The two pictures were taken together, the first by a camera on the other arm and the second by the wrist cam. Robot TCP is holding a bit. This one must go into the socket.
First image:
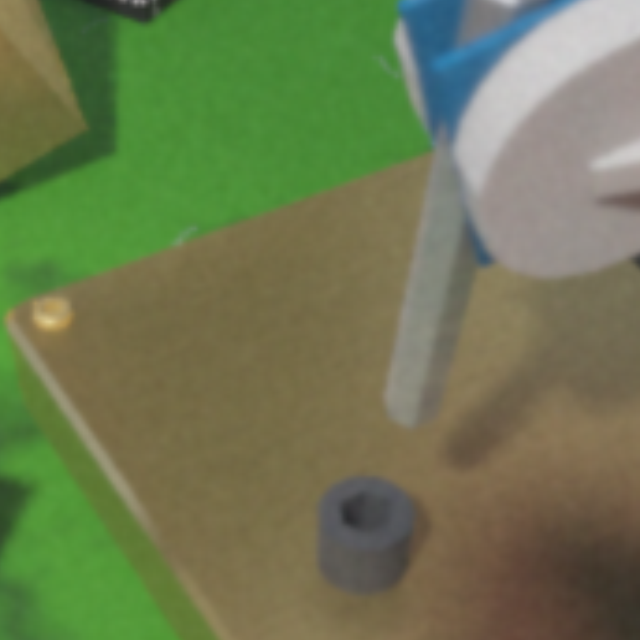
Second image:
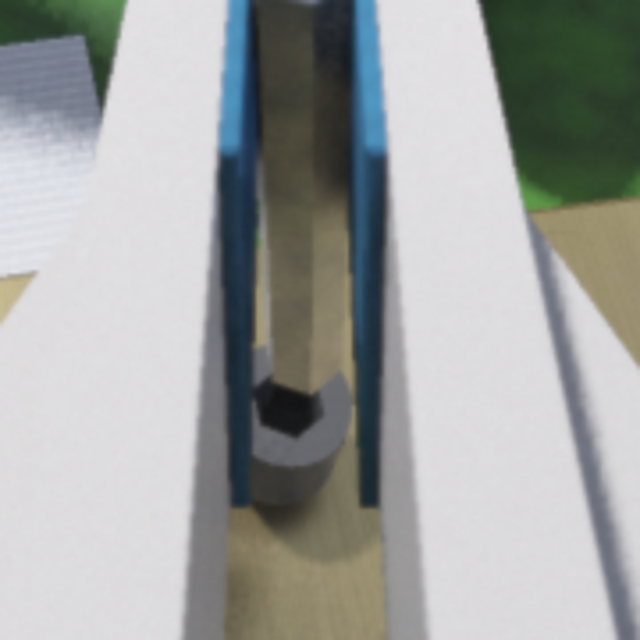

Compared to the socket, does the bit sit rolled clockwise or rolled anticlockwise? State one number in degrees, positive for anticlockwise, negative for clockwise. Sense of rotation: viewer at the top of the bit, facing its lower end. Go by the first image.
-1
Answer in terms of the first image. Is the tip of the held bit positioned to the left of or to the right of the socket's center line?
right
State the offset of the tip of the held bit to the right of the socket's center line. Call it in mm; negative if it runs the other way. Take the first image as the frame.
3.5
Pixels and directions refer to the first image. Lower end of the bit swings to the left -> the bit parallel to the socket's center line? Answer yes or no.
no
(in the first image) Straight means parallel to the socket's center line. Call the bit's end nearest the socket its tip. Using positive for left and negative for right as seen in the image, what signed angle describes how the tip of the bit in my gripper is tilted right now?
4°
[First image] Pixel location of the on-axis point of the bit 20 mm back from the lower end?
(446, 255)
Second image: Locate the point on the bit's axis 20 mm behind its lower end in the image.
(302, 215)
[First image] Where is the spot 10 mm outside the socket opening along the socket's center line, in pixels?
(370, 445)
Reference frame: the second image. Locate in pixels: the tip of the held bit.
(303, 358)
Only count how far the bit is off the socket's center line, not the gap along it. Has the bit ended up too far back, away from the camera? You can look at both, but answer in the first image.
Yes
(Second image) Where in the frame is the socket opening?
(288, 402)
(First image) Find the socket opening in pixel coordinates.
(366, 512)
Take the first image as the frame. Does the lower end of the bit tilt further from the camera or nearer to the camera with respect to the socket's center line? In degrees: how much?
7° further
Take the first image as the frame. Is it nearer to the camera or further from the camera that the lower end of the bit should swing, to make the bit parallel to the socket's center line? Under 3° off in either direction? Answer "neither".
nearer
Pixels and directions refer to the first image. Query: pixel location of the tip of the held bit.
(410, 407)
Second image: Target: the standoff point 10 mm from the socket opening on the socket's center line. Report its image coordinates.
(306, 344)
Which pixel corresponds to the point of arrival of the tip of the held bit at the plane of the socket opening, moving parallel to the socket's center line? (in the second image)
(277, 445)
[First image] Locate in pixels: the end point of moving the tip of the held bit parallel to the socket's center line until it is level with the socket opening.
(400, 510)
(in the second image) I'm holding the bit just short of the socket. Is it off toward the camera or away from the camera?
It's off toward the camera.
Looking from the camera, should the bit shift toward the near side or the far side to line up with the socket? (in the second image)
Far side
